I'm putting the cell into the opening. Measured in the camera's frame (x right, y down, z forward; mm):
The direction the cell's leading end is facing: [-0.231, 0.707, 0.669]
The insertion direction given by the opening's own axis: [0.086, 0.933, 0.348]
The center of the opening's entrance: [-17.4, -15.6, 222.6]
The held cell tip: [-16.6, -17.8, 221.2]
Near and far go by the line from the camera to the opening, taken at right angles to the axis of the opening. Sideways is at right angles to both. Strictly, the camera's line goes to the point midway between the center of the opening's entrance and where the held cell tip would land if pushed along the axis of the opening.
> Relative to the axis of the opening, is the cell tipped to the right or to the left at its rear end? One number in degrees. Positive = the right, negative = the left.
+15

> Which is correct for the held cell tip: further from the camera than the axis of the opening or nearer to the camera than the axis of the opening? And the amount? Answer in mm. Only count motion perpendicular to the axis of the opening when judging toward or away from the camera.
Nearer, 1 mm

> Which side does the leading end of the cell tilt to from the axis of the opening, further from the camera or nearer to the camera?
Further

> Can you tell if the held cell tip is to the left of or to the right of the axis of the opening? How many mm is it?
Right, 1 mm
